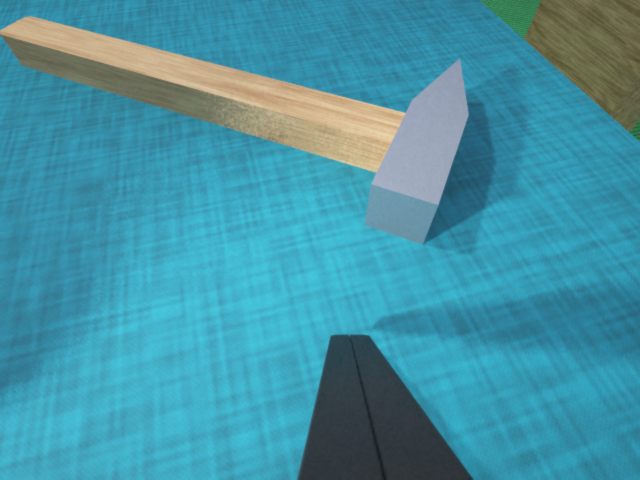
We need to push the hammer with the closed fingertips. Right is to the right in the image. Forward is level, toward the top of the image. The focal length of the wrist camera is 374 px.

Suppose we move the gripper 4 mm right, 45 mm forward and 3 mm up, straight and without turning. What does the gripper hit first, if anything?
Nothing

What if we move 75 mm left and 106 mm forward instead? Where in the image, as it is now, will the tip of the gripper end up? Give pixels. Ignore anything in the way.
(192, 137)
